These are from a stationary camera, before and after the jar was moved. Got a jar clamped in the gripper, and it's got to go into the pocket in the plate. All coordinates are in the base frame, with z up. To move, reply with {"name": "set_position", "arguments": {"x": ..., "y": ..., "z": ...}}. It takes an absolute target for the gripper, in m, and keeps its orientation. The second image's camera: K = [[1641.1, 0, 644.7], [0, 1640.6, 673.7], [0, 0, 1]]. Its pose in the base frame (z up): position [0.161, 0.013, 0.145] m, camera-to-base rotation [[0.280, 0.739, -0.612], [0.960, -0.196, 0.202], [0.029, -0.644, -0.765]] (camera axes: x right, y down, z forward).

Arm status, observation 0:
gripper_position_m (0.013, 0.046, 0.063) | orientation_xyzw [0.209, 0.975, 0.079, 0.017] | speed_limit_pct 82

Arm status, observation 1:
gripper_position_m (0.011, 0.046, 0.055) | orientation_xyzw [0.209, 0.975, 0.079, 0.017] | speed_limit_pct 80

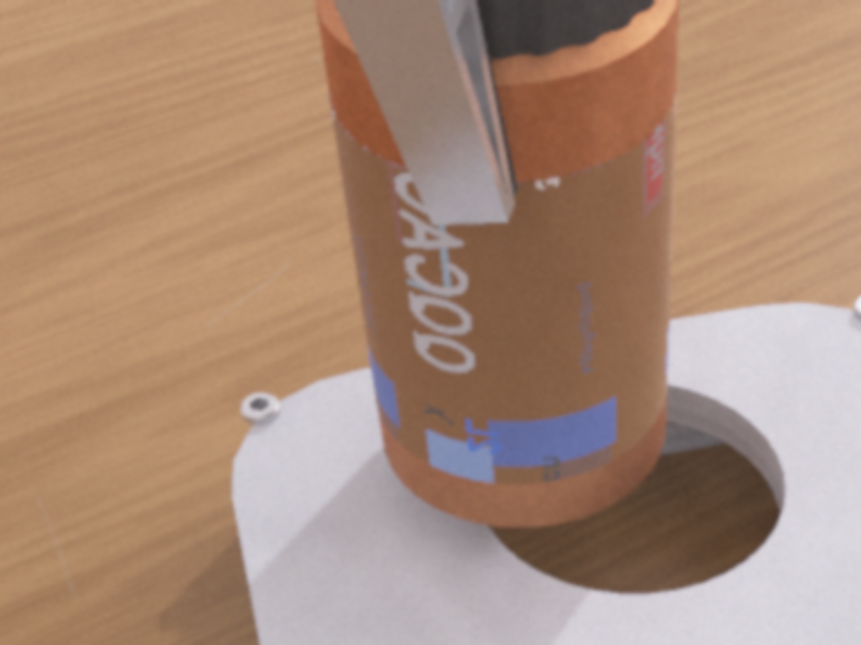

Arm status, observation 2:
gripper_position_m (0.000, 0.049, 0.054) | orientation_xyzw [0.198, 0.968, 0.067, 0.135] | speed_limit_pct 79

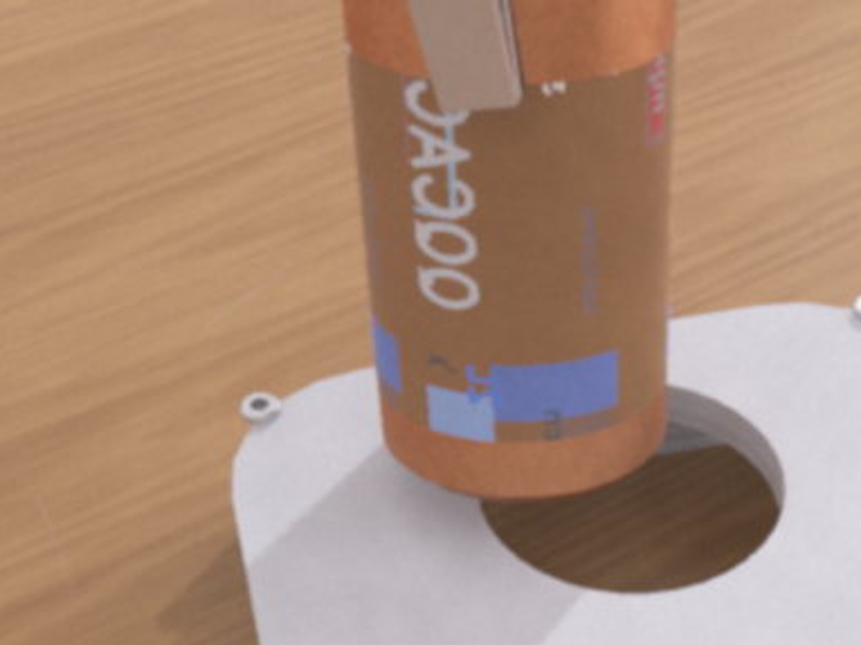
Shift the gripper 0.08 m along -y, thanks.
{"name": "set_position", "arguments": {"x": 0.000, "y": -0.031, "z": 0.054}}
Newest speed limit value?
79%
